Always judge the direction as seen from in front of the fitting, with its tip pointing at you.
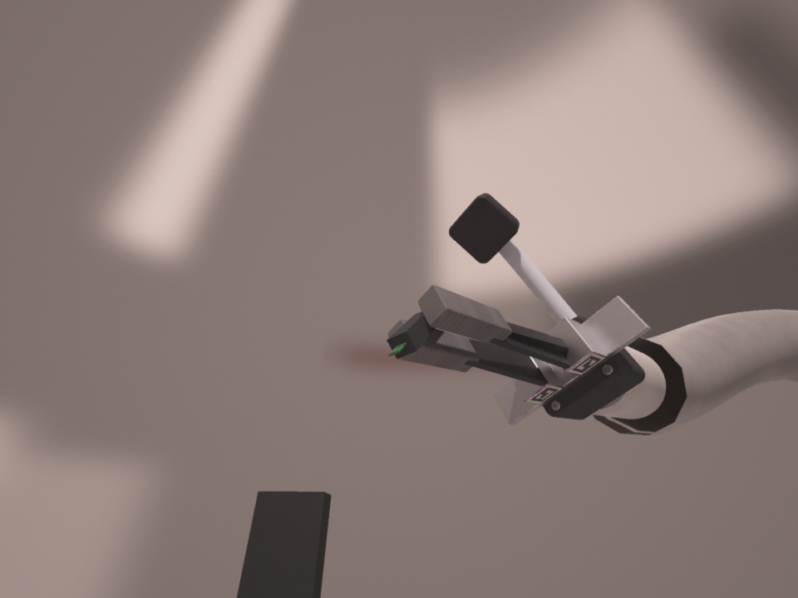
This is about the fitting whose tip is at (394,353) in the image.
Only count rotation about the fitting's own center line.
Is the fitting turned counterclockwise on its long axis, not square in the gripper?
No
